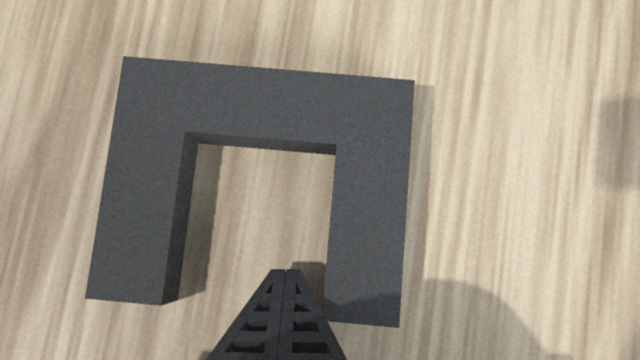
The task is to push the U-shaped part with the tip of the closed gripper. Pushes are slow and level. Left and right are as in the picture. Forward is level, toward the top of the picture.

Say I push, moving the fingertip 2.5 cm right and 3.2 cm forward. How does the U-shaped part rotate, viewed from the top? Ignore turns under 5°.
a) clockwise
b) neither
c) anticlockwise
c
